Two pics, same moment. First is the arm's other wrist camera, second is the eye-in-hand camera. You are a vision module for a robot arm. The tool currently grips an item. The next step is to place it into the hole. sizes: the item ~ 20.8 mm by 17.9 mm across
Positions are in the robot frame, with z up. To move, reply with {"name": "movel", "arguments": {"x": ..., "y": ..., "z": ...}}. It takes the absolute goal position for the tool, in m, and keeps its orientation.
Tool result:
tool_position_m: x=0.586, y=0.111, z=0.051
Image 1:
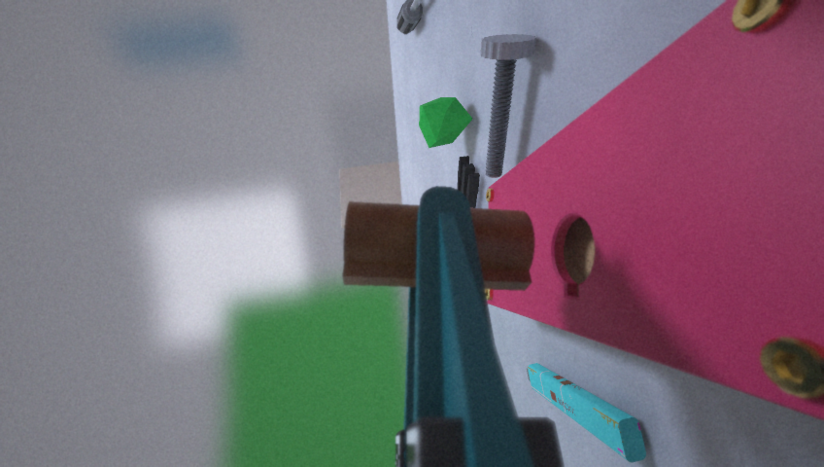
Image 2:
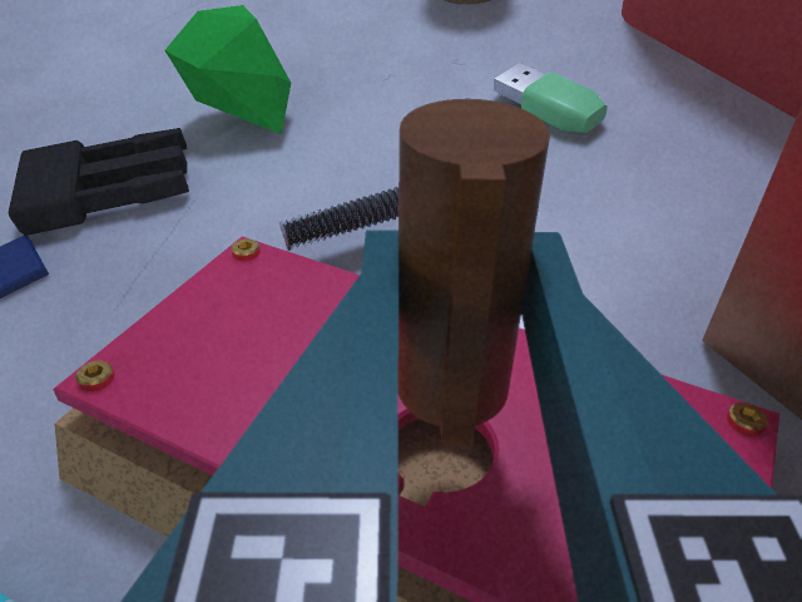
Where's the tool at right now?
x=0.586, y=0.111, z=0.051
